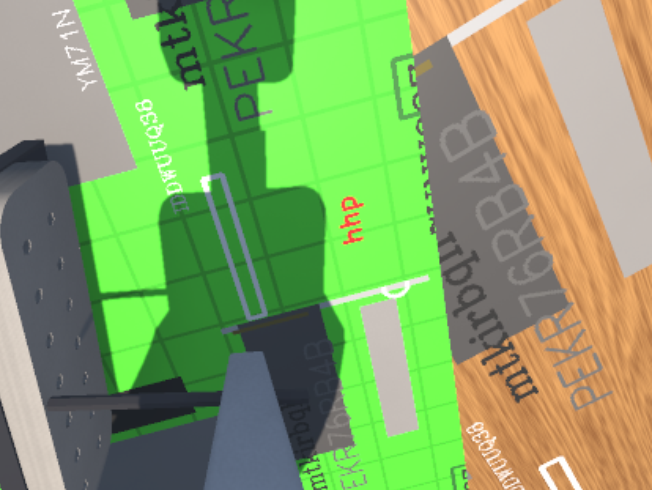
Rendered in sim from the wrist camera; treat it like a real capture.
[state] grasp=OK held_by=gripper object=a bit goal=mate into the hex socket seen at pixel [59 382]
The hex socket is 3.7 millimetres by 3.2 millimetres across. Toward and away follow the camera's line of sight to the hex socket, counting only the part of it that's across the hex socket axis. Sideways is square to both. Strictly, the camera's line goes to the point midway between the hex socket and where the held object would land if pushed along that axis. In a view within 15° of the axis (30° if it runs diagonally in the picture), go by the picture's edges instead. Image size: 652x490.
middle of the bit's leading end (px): (49, 403)
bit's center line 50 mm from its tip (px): (254, 397)
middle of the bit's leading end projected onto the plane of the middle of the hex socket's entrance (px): (44, 404)

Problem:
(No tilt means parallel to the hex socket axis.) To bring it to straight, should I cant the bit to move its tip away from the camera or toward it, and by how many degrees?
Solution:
Tip toward the camera, 3°

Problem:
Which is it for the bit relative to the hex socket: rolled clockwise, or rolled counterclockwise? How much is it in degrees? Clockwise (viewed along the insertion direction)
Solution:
Hard to tell from this view: probably between 30° clockwise and 16° counterclockwise. I'd look again from closer, or from another side.

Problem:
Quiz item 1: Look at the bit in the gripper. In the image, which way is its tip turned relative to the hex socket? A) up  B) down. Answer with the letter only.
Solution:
A

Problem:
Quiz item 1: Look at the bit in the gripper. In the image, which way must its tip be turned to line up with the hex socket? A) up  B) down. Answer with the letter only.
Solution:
B

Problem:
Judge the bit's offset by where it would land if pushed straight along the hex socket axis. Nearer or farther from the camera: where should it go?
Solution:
farther
